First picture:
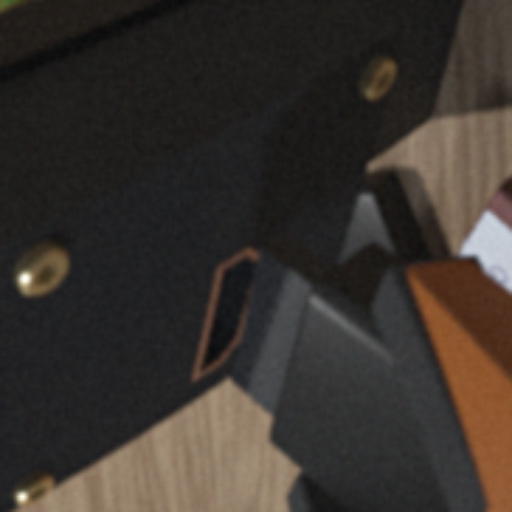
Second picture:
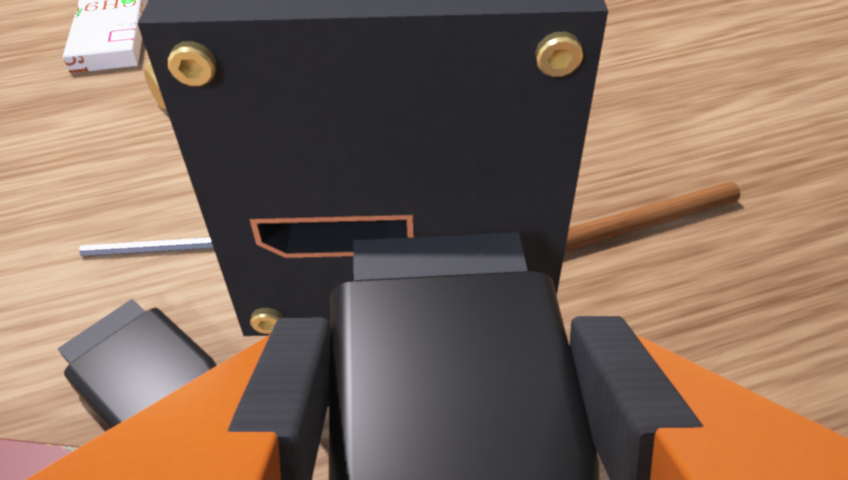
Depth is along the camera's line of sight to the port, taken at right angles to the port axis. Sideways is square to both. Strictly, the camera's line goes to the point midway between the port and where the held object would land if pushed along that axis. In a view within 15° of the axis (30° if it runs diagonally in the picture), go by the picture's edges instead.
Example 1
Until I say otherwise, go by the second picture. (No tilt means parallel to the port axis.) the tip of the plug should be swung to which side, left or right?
right
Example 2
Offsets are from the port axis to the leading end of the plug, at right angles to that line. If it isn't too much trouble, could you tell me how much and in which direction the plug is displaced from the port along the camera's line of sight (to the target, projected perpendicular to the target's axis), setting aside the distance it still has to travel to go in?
7.8 mm toward the camera
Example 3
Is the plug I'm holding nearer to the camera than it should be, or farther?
It's nearer than it should be.
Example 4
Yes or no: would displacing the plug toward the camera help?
No
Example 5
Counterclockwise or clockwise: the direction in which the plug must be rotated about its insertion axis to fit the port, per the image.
counterclockwise
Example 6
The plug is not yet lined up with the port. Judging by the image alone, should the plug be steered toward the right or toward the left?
Toward the left
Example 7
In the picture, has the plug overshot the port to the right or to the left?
It has overshot to the right.
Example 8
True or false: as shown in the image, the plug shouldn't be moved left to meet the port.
False
